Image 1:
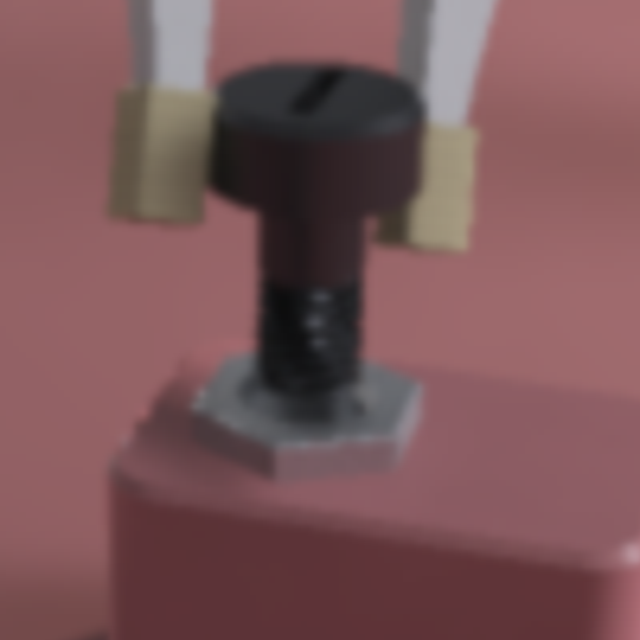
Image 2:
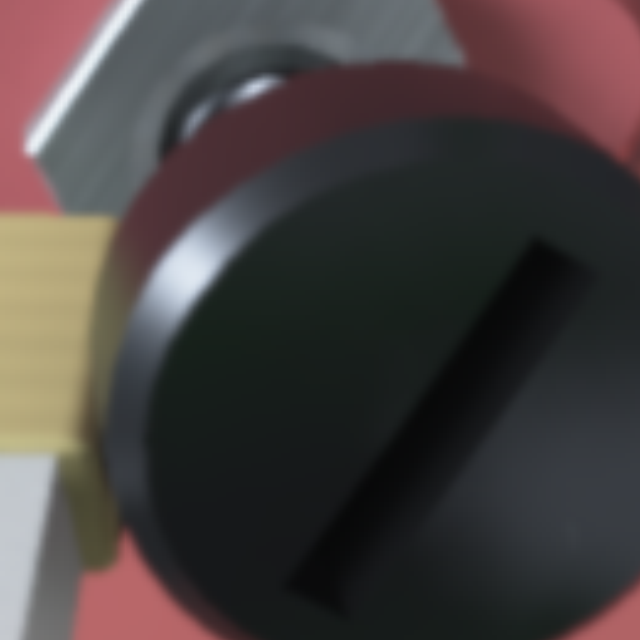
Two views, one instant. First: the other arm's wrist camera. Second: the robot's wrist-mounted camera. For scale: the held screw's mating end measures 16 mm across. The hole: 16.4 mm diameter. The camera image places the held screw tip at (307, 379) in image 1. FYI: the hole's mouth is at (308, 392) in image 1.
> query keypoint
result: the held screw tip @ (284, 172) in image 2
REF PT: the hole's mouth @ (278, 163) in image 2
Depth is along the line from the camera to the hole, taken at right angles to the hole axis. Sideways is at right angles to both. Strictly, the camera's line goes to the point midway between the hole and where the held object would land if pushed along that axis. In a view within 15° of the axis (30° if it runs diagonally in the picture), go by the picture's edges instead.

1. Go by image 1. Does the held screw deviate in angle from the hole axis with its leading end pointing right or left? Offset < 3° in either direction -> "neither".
neither
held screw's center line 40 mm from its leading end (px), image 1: (316, 115)
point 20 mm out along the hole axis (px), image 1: (313, 265)
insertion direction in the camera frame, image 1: [-0.07, 0.88, 0.47]
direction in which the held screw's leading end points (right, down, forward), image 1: [-0.07, 0.88, 0.47]
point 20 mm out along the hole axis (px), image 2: (329, 256)
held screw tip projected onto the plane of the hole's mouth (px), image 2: (280, 163)
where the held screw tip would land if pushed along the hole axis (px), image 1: (307, 392)
